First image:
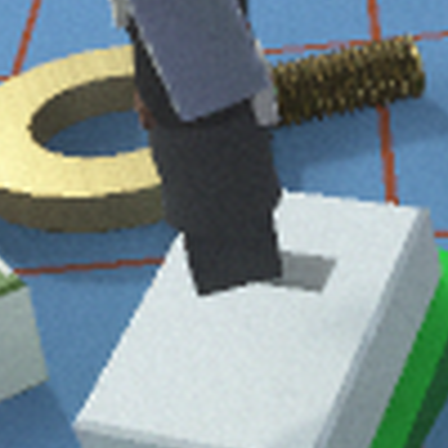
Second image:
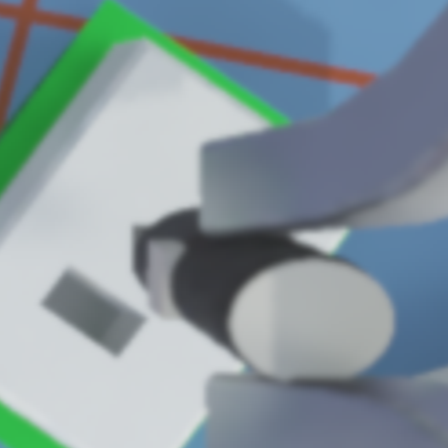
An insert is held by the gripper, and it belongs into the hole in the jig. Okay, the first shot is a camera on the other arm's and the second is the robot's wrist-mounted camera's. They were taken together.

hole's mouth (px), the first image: [289, 269]
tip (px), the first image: [236, 274]
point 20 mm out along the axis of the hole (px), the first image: [239, 99]
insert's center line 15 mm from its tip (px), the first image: [208, 127]
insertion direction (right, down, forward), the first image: [0.18, 0.75, 0.63]
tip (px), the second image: [180, 247]
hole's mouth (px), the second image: [93, 311]
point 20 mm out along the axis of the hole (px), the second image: [170, 331]
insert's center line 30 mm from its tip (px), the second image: [282, 305]
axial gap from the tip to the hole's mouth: 6.9 mm
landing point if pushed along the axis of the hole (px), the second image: [153, 243]
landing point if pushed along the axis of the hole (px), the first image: [254, 329]

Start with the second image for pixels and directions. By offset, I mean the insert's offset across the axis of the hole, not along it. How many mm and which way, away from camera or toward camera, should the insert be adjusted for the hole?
3.4 mm toward the camera.

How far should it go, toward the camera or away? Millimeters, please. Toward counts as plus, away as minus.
+3.4 mm

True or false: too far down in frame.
False

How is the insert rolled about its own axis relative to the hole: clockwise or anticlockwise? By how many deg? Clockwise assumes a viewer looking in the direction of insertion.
anticlockwise, 36°

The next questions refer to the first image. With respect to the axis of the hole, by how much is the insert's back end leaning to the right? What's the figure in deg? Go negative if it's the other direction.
5

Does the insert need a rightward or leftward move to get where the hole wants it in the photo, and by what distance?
Rightward, 4.4 mm

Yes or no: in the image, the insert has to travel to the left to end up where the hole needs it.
No
